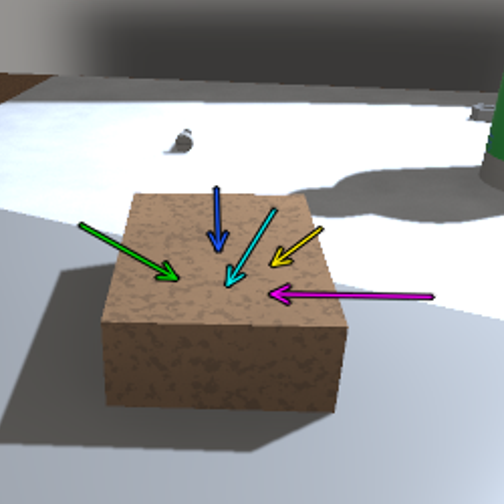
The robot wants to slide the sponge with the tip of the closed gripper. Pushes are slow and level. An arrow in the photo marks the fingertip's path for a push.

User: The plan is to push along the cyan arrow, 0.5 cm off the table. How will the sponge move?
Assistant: It slides along with almost no turn.

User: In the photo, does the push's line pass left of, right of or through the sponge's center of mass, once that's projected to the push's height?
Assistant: Through it

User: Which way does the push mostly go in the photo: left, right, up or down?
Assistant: down

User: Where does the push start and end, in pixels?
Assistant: From (274, 210) to (228, 284)
